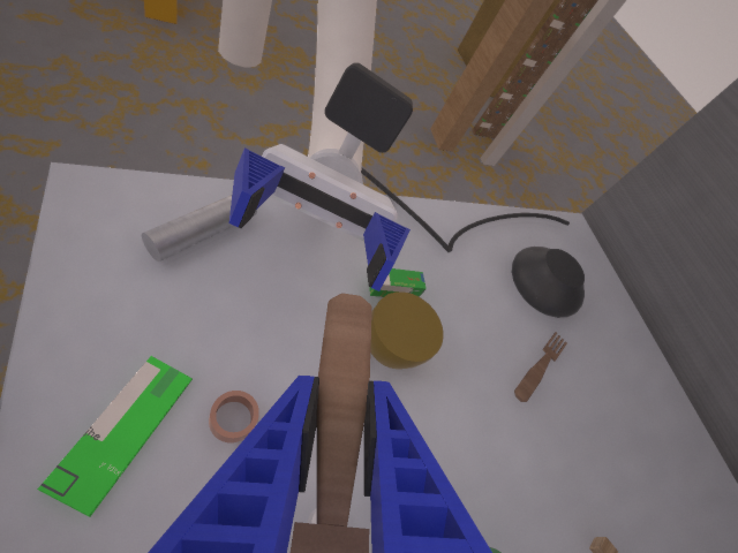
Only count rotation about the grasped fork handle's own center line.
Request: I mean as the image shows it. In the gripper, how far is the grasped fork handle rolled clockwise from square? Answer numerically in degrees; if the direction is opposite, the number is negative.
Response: 5.7
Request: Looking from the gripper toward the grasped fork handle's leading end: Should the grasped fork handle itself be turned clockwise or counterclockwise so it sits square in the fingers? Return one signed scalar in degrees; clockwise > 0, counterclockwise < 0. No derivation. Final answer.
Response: -5.7
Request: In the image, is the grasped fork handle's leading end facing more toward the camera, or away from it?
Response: Away
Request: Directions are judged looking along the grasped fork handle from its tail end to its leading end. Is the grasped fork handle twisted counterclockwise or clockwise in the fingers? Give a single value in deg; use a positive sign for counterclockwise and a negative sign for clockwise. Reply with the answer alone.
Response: -5.7
